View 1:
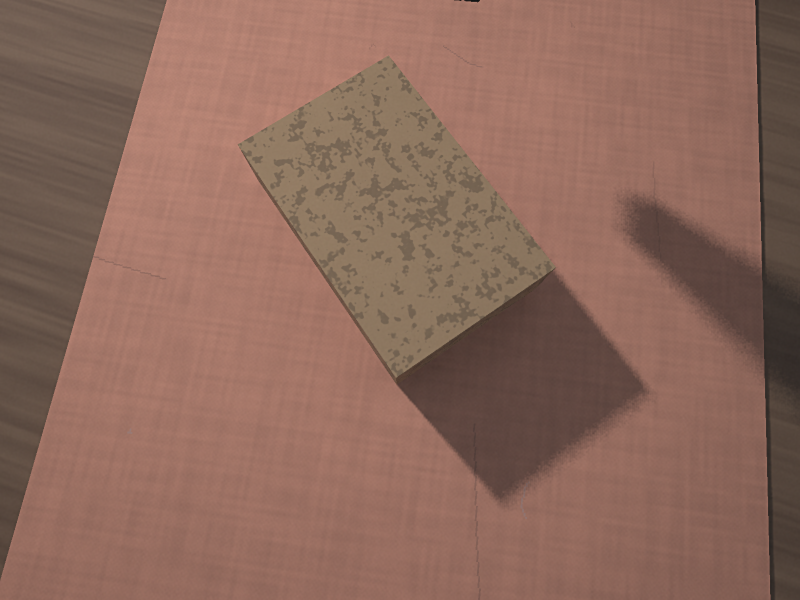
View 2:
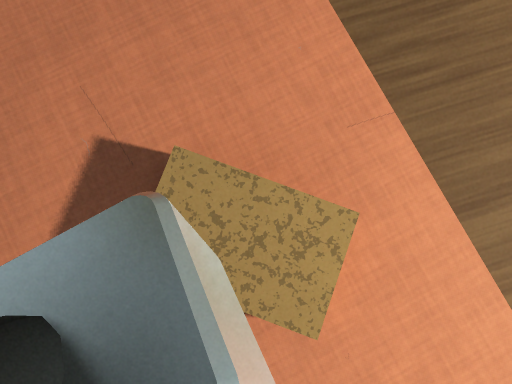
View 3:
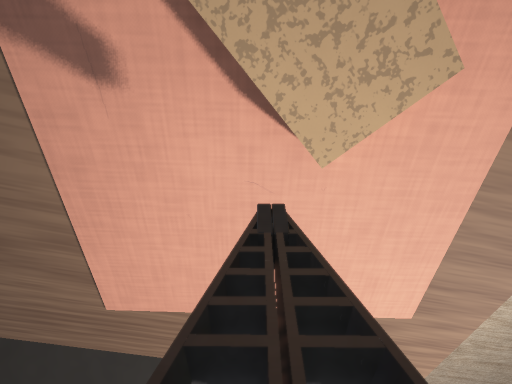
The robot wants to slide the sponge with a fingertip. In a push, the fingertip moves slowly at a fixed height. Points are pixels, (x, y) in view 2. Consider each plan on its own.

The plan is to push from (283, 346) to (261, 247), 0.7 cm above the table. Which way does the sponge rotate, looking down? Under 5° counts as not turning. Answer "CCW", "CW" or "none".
CCW

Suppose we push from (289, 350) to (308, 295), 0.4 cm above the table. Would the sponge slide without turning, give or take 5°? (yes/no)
no

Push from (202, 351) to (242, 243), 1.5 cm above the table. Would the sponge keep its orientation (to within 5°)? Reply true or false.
true

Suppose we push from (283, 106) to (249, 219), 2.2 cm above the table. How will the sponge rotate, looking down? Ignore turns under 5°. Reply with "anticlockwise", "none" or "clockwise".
none

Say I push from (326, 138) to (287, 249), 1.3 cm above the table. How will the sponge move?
It slides, and turns clockwise by about 30° (seen from above).

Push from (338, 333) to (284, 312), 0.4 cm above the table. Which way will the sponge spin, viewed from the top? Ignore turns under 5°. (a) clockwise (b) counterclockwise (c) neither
a

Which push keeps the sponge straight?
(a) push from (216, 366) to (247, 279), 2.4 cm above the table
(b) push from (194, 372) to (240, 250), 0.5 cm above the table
(b)

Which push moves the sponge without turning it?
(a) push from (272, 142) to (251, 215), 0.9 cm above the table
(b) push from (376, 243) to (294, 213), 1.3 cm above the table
(a)
